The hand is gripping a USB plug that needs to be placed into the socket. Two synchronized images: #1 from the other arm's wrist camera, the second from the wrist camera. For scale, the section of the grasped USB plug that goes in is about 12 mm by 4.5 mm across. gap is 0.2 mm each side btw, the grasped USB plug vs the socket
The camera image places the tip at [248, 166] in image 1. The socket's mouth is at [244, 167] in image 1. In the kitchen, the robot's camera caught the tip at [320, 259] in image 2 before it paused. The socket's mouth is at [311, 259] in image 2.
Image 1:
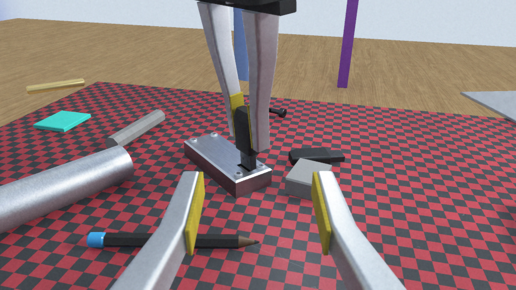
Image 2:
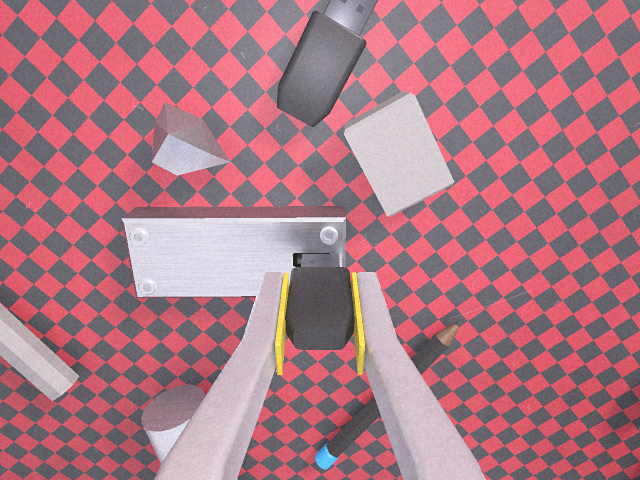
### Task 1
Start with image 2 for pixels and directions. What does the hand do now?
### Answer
Tilt the USB plug's rear end 4° toward the viewer, pivoting on its tip. Move the USB plug 2.9 mm to the left and 1.1 mm away from the viewer. Then push it straight in.

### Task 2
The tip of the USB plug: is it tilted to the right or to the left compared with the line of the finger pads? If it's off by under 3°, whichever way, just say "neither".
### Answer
neither
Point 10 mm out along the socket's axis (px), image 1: [244, 154]
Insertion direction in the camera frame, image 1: [-0.02, 0.90, 0.44]
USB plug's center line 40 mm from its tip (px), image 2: [319, 337]
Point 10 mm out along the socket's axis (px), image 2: [311, 273]
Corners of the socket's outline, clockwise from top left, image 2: [292, 253], [330, 253], [330, 266], [293, 266]
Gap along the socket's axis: 2.1 mm
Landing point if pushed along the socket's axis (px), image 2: [320, 257]
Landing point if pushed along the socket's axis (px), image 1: [248, 169]
